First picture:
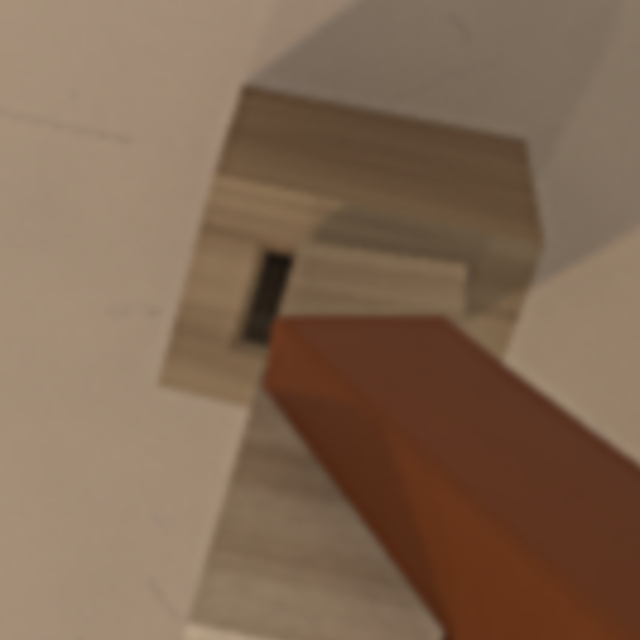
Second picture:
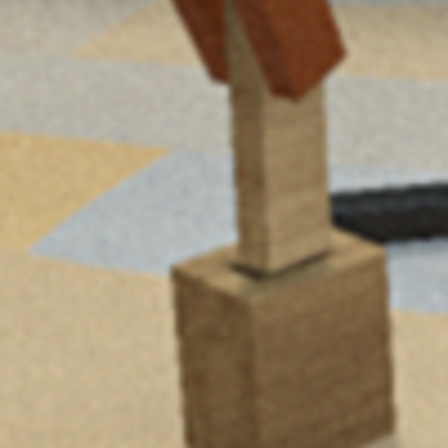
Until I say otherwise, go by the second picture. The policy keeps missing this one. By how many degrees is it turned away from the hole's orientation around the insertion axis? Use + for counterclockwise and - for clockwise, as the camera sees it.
6°

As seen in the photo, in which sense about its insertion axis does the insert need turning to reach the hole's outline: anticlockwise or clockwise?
clockwise

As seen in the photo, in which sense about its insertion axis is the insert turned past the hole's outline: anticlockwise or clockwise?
anticlockwise

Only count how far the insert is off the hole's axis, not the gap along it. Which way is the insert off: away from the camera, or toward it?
toward

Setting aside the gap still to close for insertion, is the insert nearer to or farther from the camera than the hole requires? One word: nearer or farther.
nearer

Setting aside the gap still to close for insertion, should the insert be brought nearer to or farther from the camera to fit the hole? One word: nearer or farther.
farther

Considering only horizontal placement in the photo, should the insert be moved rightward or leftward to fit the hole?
It should be moved leftward.

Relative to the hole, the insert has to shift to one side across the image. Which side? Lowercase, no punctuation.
left

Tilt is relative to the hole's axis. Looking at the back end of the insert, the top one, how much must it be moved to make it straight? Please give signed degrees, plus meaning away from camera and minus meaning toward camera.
-2°

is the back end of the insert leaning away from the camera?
yes

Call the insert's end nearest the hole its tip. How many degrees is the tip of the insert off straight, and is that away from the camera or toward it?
2°, toward the camera
